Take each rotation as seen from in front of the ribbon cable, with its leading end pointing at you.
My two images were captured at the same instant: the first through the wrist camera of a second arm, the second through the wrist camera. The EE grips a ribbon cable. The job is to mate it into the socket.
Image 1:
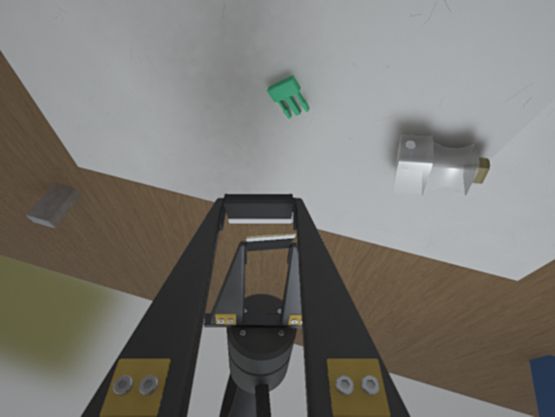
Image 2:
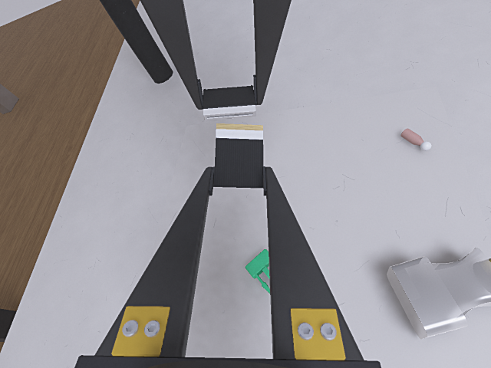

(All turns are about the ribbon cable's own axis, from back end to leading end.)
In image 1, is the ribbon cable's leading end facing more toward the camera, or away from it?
Toward

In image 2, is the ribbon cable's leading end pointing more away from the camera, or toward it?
Away

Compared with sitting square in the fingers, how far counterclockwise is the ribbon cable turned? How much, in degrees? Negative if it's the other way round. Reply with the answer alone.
6

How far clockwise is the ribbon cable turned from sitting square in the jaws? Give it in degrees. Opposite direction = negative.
-6
